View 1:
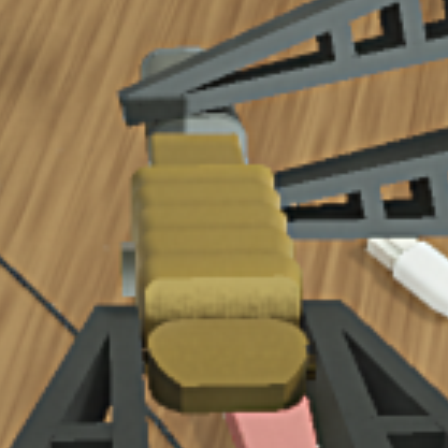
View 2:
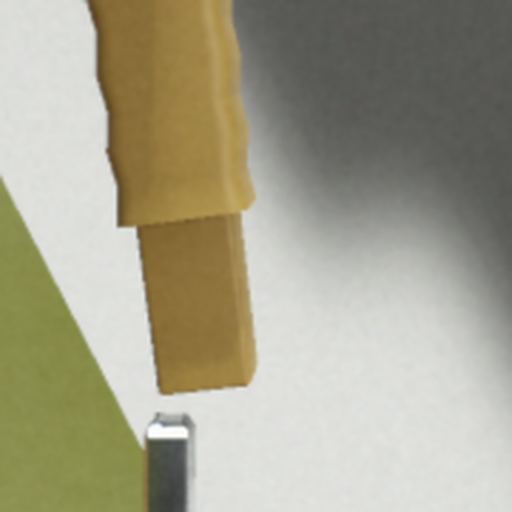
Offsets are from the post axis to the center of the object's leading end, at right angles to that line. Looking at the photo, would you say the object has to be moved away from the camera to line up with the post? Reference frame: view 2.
No
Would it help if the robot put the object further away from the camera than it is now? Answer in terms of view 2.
No
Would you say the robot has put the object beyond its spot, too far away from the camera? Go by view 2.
Yes
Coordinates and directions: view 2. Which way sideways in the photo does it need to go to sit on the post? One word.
left
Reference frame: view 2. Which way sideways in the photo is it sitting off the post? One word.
right
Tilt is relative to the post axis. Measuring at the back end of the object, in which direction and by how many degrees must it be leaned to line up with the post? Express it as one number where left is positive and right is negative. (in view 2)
-8°
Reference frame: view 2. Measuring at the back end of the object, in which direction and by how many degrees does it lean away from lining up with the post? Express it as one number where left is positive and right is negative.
+8°
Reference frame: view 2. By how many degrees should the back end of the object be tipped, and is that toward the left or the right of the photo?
8°, toward the right.
